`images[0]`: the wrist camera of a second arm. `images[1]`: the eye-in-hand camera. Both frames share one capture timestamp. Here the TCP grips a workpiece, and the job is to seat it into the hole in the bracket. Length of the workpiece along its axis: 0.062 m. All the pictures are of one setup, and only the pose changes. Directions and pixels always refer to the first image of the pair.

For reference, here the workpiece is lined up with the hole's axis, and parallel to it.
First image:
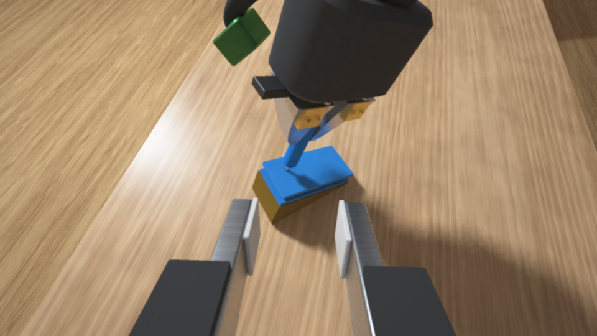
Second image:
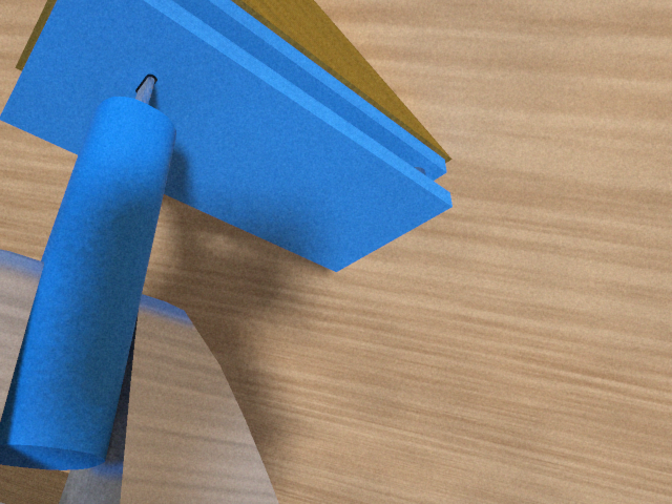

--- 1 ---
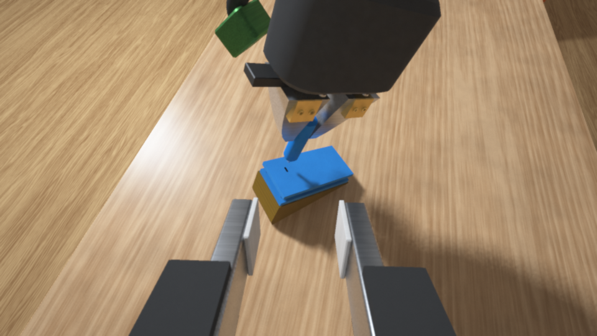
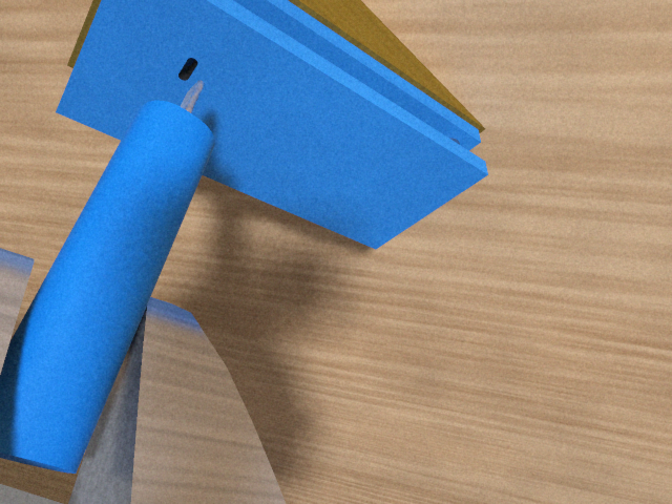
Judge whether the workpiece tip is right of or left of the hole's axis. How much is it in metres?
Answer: Left, 0.002 m

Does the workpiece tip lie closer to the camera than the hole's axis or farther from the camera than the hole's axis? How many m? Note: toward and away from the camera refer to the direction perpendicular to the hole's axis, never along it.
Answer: Farther, 0.003 m

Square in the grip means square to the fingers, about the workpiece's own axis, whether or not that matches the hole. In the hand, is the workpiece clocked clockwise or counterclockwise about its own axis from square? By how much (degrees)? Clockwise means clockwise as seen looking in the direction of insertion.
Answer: Counterclockwise, 1 degree

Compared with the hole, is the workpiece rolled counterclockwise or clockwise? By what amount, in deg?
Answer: Clockwise, 5 degrees
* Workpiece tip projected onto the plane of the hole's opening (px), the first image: [285, 166]
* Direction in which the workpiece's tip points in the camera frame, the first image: [-0.28, 0.46, 0.84]
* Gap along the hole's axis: 0.008 m

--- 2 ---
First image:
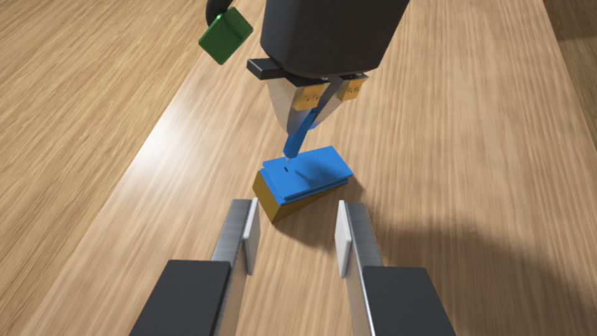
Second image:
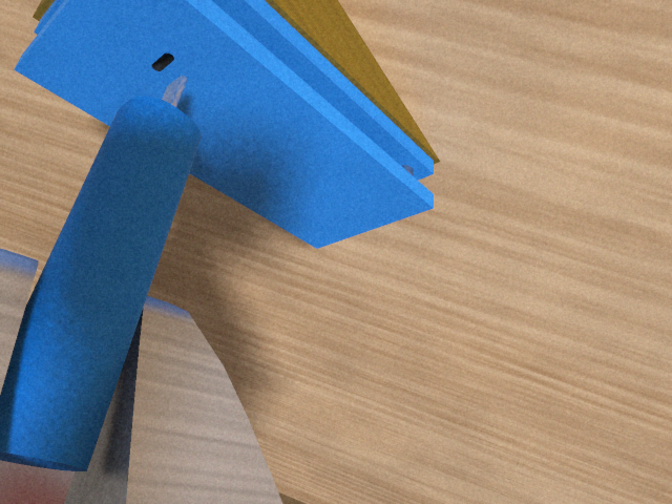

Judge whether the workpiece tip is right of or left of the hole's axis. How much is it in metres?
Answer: Left, 0.003 m

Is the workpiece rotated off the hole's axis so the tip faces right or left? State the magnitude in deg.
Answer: Right, 2 degrees

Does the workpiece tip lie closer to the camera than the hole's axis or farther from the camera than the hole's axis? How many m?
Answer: Farther, 0.005 m

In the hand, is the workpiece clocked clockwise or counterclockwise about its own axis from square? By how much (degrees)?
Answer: Clockwise, 8 degrees

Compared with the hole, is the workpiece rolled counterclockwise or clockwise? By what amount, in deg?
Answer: Clockwise, 1 degree
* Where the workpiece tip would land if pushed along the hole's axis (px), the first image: [285, 165]
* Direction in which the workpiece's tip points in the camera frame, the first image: [-0.28, 0.61, 0.74]
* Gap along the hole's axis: 0.007 m

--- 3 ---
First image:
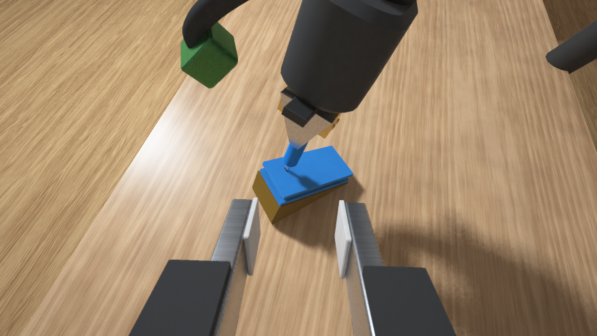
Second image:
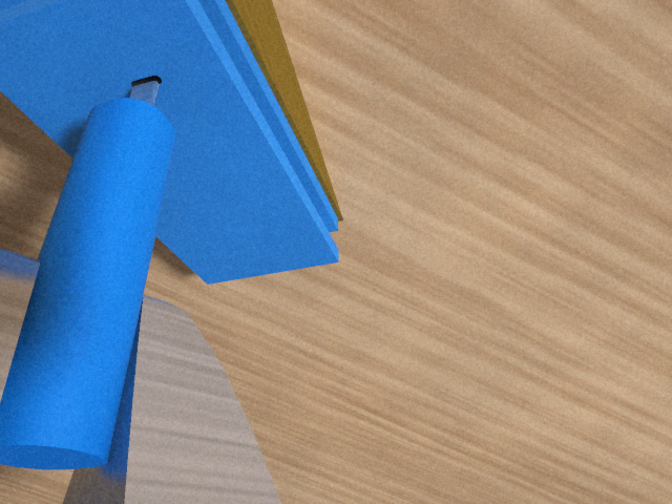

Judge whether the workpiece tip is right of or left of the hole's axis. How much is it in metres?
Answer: 0.000 m

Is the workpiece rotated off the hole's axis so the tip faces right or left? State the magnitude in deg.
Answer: 0 degrees

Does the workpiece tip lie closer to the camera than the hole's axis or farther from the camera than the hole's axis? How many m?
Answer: 0.000 m

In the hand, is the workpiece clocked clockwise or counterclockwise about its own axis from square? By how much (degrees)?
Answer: Clockwise, 30 degrees

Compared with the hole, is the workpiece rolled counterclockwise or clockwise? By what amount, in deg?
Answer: 0 degrees
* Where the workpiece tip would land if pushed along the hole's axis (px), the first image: [286, 169]
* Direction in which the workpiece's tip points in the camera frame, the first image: [-0.33, 0.62, 0.71]
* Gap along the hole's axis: 0.001 m

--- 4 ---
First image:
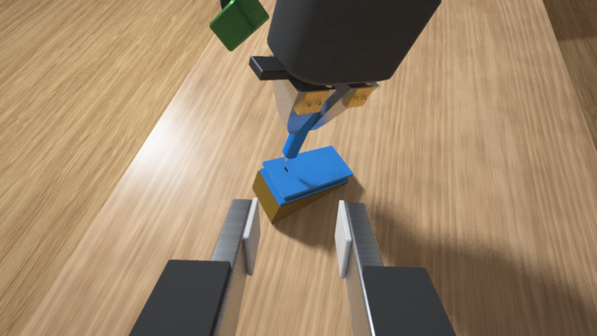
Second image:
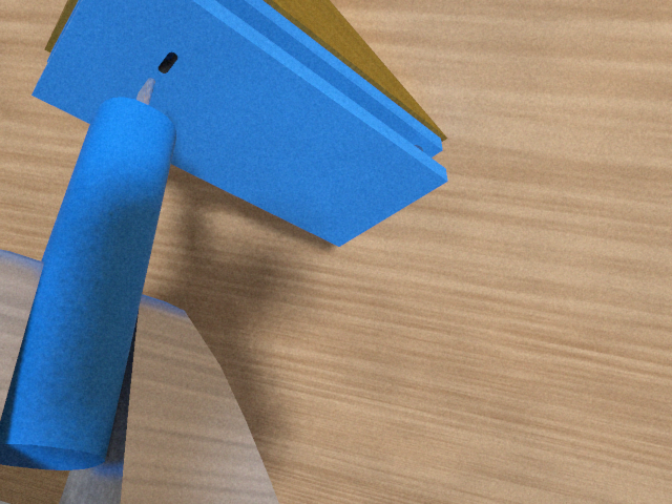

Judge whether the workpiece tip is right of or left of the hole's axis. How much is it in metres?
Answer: Left, 0.003 m

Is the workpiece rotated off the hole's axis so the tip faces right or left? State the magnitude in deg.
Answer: 0 degrees

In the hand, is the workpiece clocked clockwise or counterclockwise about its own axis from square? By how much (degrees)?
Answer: Counterclockwise, 1 degree

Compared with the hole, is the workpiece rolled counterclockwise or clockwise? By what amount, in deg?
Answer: Counterclockwise, 1 degree
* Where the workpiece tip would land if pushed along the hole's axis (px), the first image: [282, 168]
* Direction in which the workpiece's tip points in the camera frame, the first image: [-0.32, 0.62, 0.71]
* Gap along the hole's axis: 0.011 m

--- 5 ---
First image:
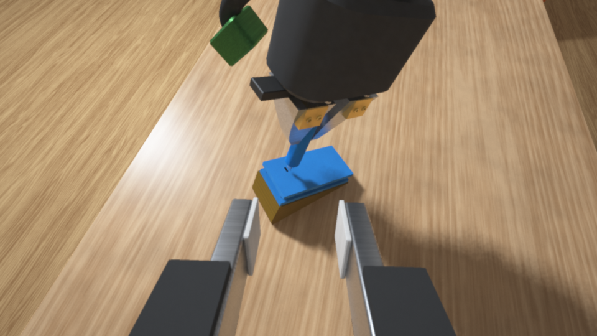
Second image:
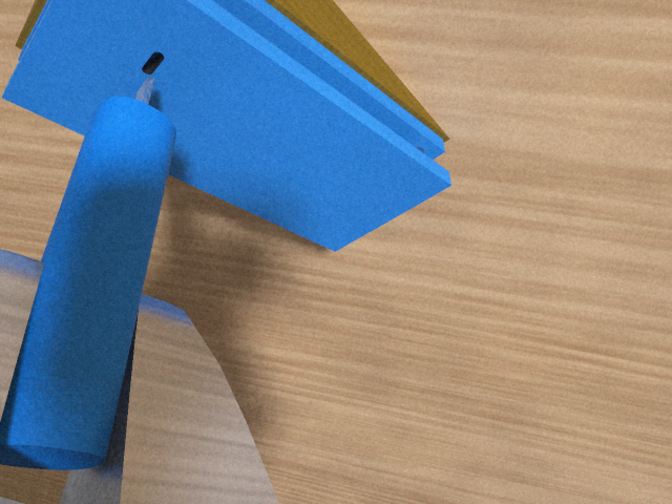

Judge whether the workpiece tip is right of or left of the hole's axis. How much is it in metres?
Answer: Right, 0.002 m

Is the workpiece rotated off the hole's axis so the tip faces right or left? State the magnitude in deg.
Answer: Right, 2 degrees

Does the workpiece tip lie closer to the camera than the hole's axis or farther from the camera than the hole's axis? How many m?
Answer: Closer, 0.001 m

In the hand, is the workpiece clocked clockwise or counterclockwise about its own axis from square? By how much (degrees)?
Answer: 0 degrees

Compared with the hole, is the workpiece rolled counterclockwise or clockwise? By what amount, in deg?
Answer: Counterclockwise, 1 degree
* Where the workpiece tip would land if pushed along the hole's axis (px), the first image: [287, 171]
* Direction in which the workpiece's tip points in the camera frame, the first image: [-0.29, 0.61, 0.73]
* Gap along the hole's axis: 0.004 m
